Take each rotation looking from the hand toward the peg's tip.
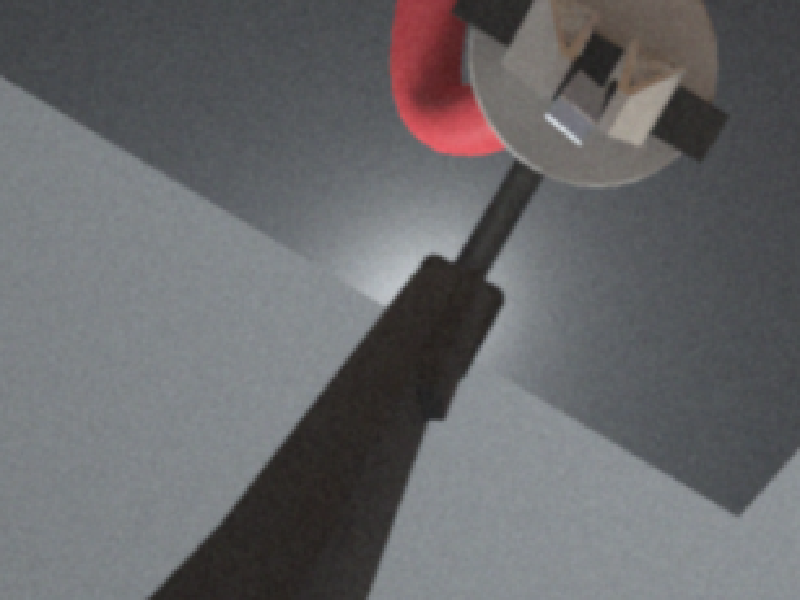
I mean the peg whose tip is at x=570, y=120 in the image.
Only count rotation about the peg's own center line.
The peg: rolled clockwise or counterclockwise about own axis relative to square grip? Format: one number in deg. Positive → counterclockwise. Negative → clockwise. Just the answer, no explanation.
9
